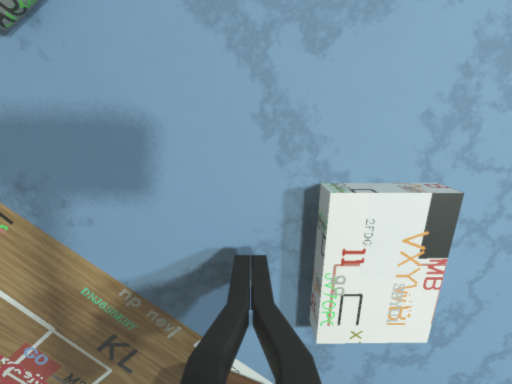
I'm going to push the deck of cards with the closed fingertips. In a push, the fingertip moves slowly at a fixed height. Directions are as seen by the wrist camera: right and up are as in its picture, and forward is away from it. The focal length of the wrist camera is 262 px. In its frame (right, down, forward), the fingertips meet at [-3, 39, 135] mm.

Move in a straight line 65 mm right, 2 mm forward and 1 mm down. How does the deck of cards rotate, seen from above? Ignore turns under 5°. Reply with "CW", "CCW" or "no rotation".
no rotation

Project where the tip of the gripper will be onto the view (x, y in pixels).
[375, 267]

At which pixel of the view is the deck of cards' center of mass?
[375, 265]
